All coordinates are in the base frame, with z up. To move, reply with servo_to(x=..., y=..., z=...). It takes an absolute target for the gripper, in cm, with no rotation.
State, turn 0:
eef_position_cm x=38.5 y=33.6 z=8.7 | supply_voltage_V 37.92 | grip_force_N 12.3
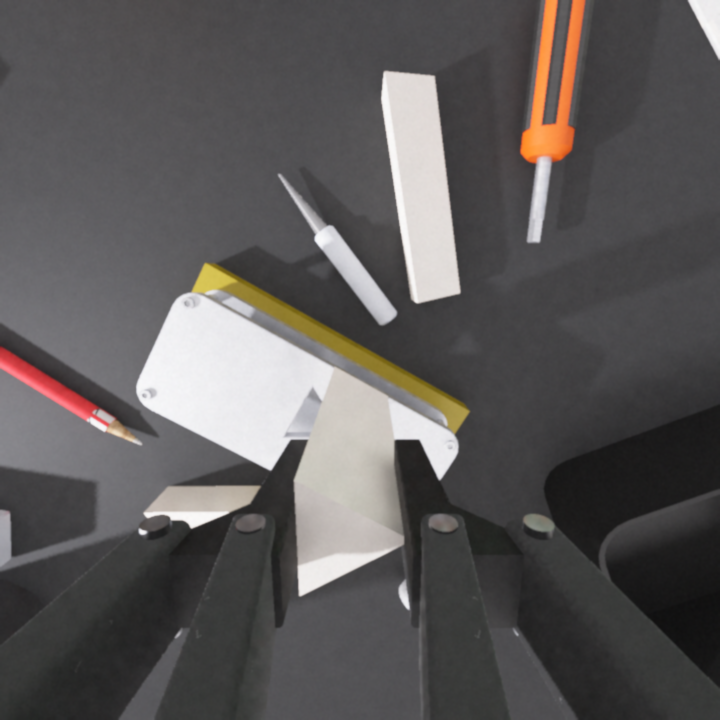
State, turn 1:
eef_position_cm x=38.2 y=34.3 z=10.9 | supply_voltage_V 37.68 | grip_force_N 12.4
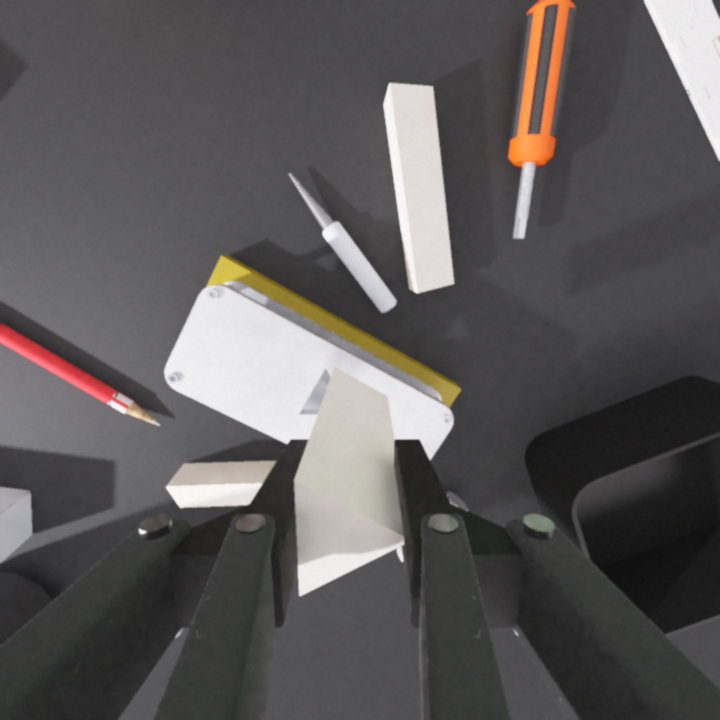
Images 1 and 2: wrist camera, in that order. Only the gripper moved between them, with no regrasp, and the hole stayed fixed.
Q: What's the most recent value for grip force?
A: 12.4 N
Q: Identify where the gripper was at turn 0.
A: x=38.5 y=33.6 z=8.7
